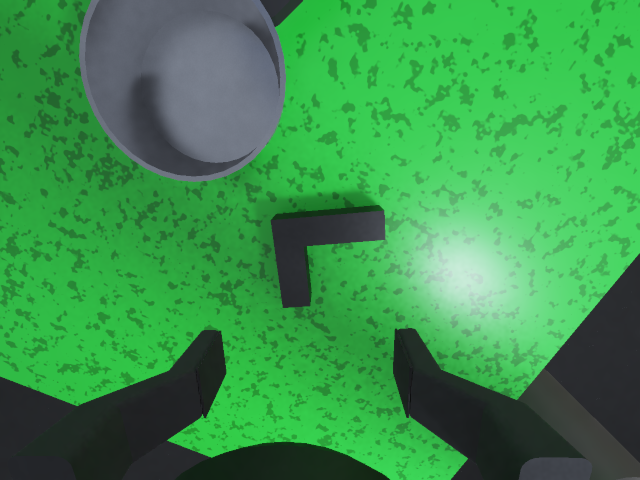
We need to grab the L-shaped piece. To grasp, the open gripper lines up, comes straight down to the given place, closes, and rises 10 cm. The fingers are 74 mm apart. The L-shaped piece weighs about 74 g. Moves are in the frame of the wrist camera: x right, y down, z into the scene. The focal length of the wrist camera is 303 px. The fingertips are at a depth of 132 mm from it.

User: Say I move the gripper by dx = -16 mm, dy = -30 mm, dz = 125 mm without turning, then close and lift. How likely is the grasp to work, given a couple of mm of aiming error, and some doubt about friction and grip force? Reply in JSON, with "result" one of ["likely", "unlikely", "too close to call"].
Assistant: {"result": "likely"}

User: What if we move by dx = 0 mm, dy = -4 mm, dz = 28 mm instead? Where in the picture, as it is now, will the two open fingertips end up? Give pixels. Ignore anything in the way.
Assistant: (240, 323) and (380, 322)

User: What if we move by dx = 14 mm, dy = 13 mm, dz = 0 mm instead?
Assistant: (255, 380) and (425, 380)

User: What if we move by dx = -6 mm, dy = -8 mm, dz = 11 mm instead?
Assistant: (218, 326) and (374, 324)

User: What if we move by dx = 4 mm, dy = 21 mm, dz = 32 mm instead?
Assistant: (249, 368) and (385, 367)

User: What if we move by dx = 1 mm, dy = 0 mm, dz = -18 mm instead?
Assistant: (211, 369) and (407, 368)

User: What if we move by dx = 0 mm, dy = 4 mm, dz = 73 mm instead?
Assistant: (258, 317) and (367, 316)

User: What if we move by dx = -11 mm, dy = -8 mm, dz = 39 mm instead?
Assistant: (226, 312) and (356, 310)

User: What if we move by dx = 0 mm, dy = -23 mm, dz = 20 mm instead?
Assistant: (236, 291) and (384, 289)
